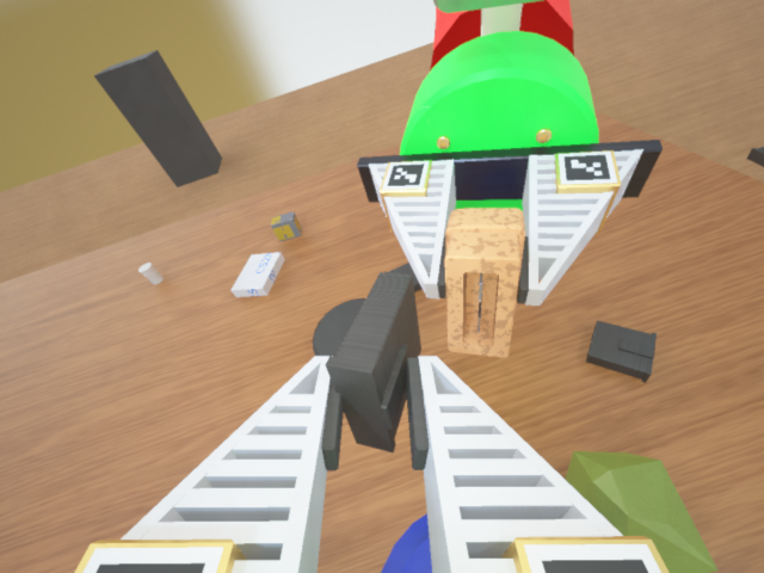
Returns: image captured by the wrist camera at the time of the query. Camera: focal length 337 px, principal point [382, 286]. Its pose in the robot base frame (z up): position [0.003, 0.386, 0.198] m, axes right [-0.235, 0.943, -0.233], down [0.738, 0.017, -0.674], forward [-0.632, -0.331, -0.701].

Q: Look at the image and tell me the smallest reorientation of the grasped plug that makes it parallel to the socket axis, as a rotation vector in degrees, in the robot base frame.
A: [0, 0, 3]

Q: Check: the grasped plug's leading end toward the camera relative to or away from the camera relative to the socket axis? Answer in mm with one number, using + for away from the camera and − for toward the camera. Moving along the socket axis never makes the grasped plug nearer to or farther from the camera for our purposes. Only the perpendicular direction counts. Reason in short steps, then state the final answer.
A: Leading end at [402, 313], socket at [479, 312]
Gap along the axis ≈ 9.0 mm
Pushed straight in, it lands at [409, 292]
Its miss has a component of 6.1 px toward the camera
Scale that way ≈ 2.64 px/mm
Offset = 6.1 / 2.64 = 2.3 mm
Answer: -2.3

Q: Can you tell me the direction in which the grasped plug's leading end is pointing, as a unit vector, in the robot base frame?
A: [-0.99, 0.04, -0.16]

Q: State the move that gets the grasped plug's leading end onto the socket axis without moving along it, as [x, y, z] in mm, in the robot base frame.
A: [1.0, 18.9, -6.7]

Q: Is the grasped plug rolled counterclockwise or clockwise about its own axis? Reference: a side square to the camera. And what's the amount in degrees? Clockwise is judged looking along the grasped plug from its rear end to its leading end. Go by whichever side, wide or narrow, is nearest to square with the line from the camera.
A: counterclockwise, 22 degrees

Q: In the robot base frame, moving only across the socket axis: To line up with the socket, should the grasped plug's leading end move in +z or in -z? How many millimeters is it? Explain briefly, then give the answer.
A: Move right ≈ 19.9 mm, along [0.03, 0.97, -0.23]
Move away from the camera ≈ 2.3 mm, along [0.15, -0.23, -0.96]
z: 19.9 × -0.23 + 2.3 × -0.96 = -6.8 mm
Answer: -z, 6.8 mm

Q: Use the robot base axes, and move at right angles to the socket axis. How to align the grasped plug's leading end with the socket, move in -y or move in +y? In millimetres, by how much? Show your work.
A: Move right ≈ 19.9 mm, along [0.03, 0.97, -0.23]
Move away from the camera ≈ 2.3 mm, along [0.15, -0.23, -0.96]
y: 19.9 × 0.97 + 2.3 × -0.23 = 18.8 mm
Answer: +y, 18.8 mm

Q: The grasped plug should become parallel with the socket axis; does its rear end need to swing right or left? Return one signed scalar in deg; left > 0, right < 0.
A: -3

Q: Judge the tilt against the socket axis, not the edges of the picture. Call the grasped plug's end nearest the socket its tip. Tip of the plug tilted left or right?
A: Right

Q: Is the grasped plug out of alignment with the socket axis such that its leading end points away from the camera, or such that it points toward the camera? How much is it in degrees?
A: 0 degrees

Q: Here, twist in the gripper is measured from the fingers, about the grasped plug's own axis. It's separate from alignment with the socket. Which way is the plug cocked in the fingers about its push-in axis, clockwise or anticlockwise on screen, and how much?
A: anticlockwise, 10°
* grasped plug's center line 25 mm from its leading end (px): [370, 394]
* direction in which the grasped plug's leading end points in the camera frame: [0.31, -0.62, 0.72]
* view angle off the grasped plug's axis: 47 degrees
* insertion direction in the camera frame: [0.27, -0.63, 0.73]
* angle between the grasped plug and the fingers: 19 degrees
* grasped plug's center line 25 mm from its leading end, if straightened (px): [375, 395]
